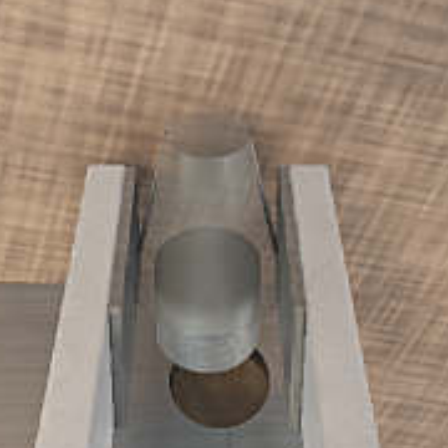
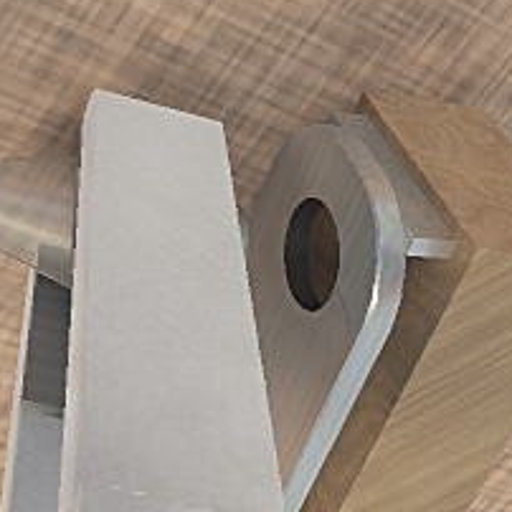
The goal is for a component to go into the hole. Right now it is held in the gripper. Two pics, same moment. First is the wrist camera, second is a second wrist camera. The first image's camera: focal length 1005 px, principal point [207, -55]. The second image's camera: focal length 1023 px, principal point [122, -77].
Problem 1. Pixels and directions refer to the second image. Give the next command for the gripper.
Swing the component's rear end 9° toward the bottom of the picture and 9° to the near side, pivoting on its tip. Move the component 2 mm toward the top of the picture and 1 mm to the near side. Then slide it straight in.

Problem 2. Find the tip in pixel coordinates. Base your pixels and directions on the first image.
[207, 334]

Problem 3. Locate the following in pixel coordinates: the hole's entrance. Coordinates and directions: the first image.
[219, 379]

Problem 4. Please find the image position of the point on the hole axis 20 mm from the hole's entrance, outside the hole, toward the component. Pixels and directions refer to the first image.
[218, 301]

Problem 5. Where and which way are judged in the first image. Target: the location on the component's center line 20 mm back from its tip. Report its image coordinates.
[207, 225]

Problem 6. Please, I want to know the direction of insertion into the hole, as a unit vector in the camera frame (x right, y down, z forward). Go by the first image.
[0.02, 0.82, 0.58]

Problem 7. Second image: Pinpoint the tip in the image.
[229, 259]

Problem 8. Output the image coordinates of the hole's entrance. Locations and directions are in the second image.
[310, 253]

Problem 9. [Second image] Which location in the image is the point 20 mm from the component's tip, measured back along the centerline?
[96, 225]

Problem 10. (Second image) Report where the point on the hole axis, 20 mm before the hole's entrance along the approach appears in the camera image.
[185, 243]

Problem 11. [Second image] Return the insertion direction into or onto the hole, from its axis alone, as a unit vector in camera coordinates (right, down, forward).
[0.94, 0.17, 0.31]

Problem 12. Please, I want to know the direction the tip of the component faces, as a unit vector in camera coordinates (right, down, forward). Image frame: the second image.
[0.95, 0.28, 0.11]

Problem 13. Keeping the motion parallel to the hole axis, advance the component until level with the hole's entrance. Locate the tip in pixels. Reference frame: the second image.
[307, 265]

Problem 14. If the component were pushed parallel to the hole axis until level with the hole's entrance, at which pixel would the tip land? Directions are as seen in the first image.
[209, 382]
